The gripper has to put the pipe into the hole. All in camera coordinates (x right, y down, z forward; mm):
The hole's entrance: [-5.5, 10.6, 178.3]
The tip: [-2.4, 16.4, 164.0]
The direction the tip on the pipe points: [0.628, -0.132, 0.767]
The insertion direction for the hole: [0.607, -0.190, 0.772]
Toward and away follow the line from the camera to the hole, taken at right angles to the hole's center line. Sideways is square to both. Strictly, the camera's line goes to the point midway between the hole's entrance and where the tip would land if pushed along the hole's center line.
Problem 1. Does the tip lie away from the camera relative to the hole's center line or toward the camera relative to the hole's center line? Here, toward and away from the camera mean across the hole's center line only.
toward
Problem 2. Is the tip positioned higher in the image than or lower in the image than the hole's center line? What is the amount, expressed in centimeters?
lower, 0.75 cm
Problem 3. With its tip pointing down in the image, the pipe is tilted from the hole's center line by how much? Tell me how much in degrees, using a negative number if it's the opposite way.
4
